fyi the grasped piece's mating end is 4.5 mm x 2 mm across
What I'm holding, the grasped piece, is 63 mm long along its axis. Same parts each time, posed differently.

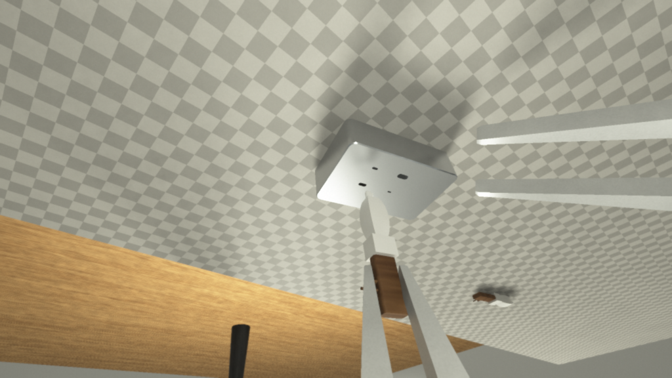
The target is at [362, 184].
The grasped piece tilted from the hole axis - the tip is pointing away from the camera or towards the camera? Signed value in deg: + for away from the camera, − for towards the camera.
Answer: 0
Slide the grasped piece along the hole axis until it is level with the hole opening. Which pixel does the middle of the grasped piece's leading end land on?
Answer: [366, 180]

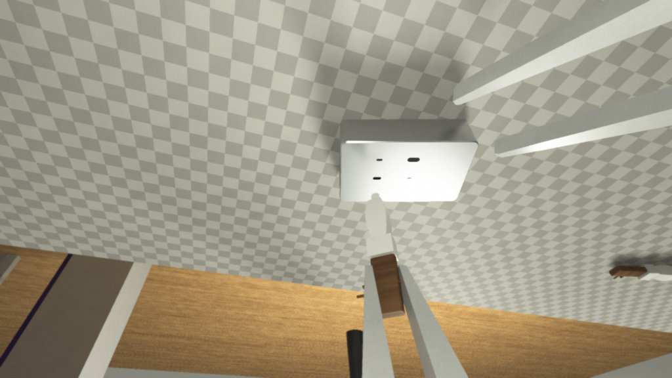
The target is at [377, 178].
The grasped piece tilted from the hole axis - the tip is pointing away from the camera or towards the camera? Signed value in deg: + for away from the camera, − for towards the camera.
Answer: 0
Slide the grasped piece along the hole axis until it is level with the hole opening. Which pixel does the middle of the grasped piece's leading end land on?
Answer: [373, 180]

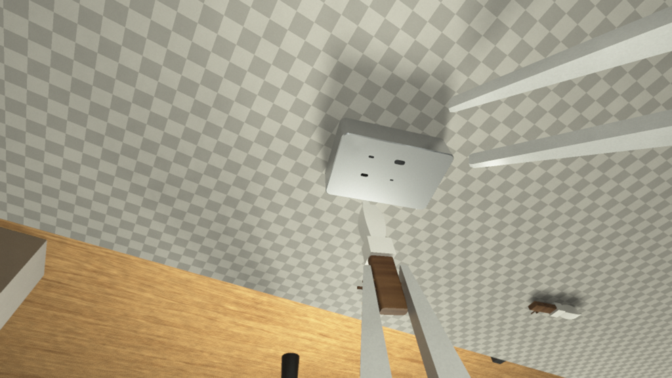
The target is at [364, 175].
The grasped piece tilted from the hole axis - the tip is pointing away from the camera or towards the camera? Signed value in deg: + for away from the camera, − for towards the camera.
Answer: -1
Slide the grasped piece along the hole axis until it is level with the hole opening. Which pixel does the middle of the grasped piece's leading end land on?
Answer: [360, 173]

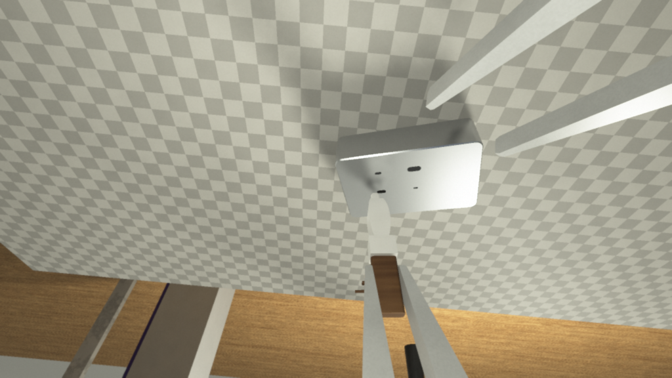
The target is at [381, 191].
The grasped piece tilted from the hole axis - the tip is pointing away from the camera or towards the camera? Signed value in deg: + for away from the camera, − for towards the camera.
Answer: -2
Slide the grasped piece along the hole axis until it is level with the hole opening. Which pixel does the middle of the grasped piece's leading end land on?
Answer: [374, 192]

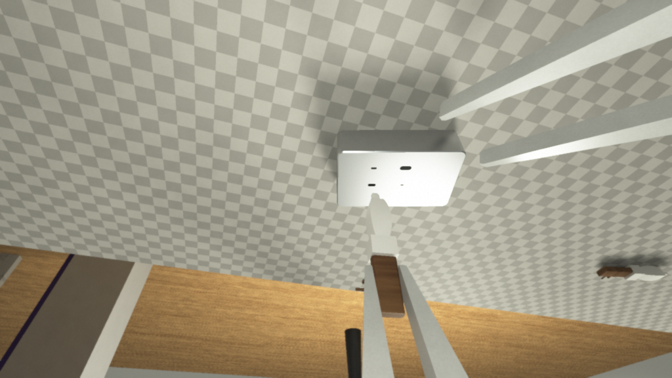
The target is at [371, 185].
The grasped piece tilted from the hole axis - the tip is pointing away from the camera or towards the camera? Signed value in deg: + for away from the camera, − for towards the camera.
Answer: 0
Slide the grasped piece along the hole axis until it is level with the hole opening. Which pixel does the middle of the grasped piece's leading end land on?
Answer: [372, 173]

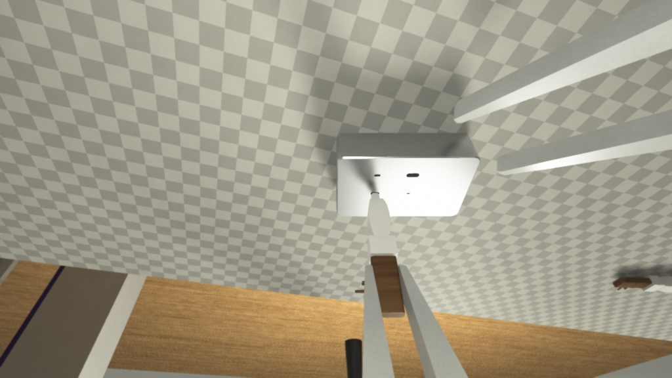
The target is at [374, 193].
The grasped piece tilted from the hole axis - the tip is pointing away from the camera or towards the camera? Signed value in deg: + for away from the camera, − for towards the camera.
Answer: 0
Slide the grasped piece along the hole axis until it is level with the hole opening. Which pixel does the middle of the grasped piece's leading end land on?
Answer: [374, 193]

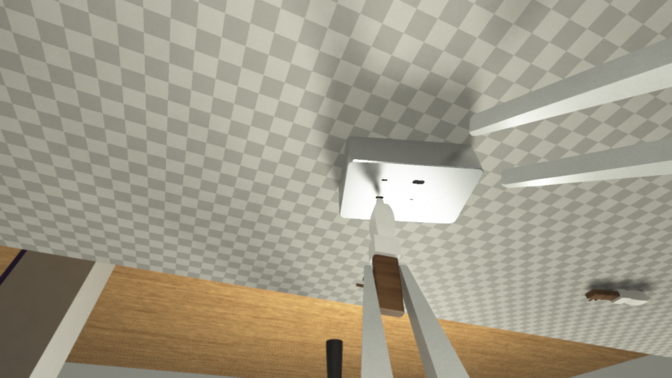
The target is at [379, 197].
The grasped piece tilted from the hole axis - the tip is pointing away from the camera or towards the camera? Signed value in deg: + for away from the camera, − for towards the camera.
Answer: 6
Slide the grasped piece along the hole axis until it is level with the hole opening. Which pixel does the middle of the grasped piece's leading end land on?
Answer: [379, 197]

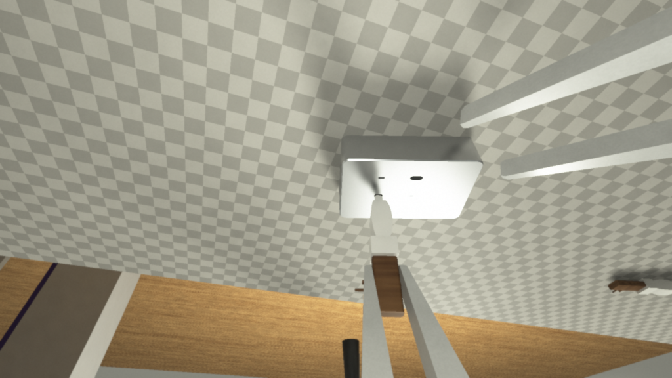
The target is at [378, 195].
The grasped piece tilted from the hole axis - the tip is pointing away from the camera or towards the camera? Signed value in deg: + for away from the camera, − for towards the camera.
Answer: 3
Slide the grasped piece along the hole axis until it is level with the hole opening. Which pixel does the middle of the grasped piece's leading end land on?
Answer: [378, 195]
